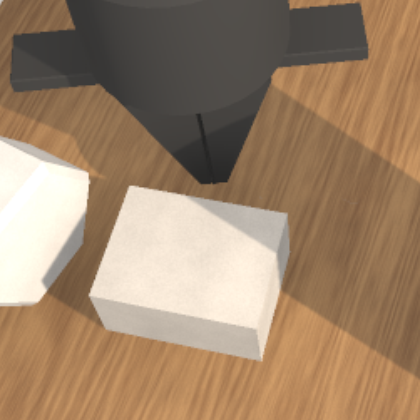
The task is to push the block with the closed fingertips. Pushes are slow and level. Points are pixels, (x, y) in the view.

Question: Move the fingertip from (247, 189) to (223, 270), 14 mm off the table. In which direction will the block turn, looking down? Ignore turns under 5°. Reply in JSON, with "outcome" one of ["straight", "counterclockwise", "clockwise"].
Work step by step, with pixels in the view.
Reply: In the view, it goes mostly down.
The center of mass is at (195, 272).
The push's line passes right of the center of mass.
Pushing down, right of the center of mass, turns it clockwise.
Answer: {"outcome": "clockwise"}
